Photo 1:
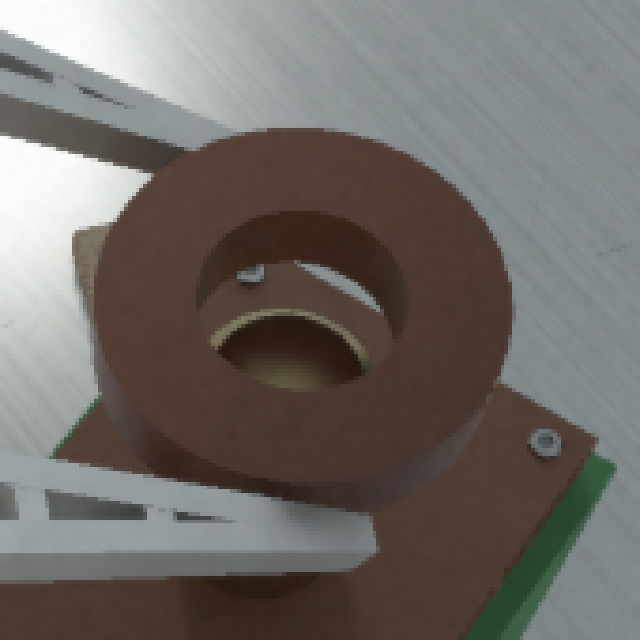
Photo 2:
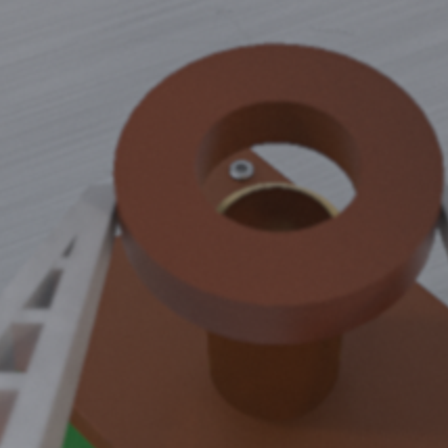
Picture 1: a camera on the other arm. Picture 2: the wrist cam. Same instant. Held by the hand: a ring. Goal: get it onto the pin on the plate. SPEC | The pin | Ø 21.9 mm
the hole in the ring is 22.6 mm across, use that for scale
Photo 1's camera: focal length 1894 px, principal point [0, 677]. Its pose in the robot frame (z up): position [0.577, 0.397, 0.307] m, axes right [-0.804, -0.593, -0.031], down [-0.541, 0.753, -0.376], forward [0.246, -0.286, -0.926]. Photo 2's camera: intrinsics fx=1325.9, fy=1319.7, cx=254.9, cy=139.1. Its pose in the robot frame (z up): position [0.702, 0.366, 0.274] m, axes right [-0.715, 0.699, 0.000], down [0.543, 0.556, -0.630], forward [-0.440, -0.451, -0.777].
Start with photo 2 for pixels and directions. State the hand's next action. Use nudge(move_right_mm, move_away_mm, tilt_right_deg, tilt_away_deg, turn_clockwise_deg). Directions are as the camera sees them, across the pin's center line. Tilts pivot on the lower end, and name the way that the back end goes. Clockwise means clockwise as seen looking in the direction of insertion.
nudge(0.0, 0.2, 0, 0, 0)
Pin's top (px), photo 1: [286, 380]
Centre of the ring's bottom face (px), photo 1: [291, 347]
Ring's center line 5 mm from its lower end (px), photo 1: [296, 322]
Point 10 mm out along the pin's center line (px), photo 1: [296, 333]
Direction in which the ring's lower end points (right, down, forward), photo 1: [0.03, 0.38, 0.93]
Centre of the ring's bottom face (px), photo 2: [277, 206]
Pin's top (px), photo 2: [276, 234]
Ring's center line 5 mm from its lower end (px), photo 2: [278, 185]
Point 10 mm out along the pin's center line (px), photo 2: [277, 193]
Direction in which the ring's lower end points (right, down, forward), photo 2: [0.00, 0.63, 0.78]
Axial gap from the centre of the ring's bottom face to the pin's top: 7.2 mm
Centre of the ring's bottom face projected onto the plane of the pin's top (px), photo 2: [277, 236]
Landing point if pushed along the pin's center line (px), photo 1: [284, 381]
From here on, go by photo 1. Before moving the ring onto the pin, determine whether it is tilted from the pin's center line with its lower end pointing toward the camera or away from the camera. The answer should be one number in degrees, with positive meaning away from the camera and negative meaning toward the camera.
0
